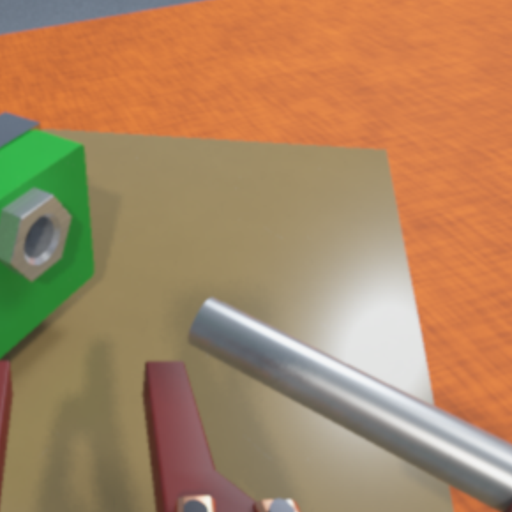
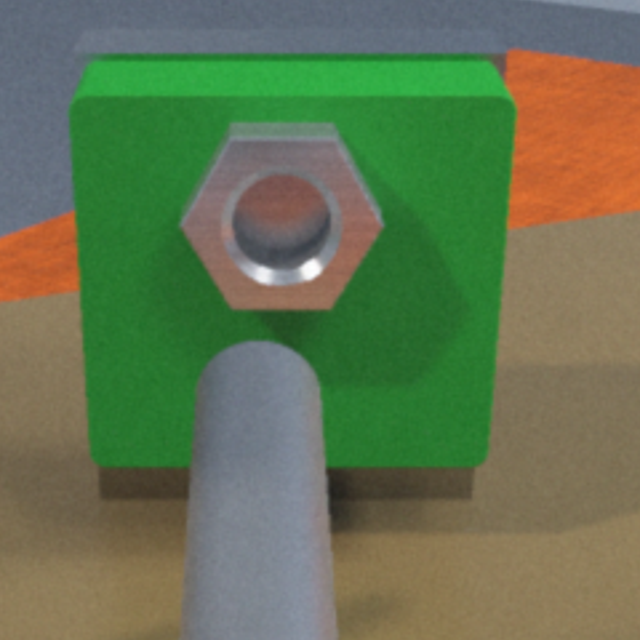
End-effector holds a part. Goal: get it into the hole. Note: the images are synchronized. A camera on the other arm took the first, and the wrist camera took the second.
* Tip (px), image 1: (201, 321)
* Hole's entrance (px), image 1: (42, 239)
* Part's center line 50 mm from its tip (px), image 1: (347, 396)
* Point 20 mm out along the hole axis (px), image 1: (80, 256)
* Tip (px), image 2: (258, 397)
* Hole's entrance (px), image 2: (281, 226)
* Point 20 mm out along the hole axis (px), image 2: (283, 263)
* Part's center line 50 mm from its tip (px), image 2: (258, 601)
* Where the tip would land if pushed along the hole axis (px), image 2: (258, 228)
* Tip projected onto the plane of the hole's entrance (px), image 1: (35, 245)
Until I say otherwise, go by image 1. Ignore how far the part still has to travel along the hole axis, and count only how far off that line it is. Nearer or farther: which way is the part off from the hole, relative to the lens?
Nearer
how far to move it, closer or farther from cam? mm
farther, 2.8 mm
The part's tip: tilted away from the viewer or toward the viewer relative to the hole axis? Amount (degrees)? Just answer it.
Toward, 3°
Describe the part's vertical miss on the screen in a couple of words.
Too far down
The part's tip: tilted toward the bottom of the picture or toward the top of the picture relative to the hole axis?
Up
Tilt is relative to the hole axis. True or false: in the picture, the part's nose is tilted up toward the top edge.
True
